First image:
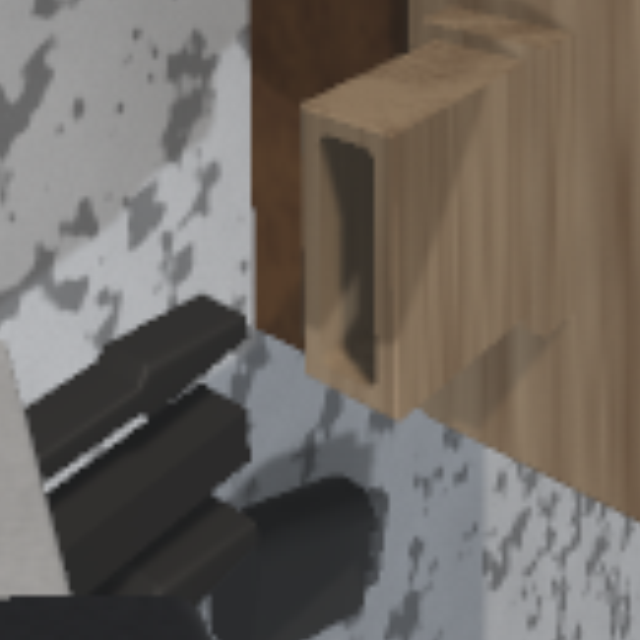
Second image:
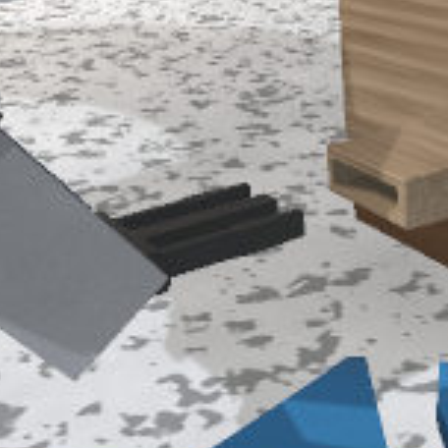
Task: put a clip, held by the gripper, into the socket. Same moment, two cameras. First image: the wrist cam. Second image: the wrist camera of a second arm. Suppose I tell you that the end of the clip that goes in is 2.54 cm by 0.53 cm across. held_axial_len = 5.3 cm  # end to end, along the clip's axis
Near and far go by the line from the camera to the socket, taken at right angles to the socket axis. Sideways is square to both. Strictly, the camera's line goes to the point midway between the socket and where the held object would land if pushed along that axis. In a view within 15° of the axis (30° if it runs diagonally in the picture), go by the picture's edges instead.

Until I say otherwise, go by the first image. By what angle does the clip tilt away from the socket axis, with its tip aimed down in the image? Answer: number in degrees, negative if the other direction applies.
-1

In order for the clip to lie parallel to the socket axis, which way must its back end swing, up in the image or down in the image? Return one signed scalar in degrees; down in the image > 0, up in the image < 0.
-1

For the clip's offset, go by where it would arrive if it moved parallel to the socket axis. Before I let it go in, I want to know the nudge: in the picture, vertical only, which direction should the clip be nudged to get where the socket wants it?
Up

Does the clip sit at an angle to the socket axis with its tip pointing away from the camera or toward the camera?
toward

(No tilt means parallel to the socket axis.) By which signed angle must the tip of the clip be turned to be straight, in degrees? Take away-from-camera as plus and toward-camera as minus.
+3°
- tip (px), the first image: [228, 418]
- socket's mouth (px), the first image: [346, 260]
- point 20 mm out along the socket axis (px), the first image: [236, 330]
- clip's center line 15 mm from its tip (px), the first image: [122, 499]
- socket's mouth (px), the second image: [363, 185]
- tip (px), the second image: [273, 208]
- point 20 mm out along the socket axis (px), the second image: [282, 206]
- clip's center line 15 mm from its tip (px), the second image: [207, 227]
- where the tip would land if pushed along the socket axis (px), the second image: [377, 182]
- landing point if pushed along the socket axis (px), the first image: [368, 318]

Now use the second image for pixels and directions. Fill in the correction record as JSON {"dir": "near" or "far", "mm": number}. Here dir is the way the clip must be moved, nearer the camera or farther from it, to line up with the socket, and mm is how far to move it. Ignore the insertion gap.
{"dir": "far", "mm": 6.0}

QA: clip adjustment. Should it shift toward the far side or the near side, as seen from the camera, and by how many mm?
Far side, 6.0 mm
